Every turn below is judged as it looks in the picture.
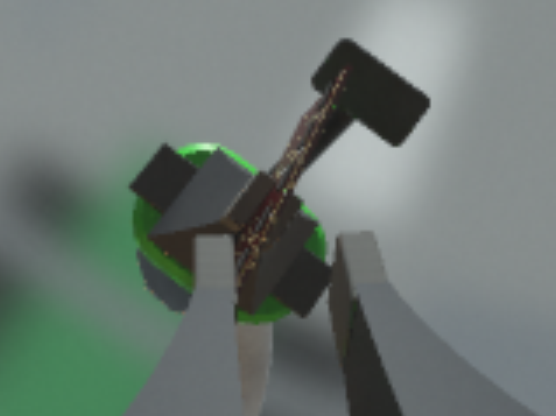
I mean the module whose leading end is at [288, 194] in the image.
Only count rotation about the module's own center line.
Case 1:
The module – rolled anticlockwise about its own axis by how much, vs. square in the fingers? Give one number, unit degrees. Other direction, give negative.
9
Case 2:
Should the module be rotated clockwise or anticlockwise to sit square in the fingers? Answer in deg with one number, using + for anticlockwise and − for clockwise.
-9
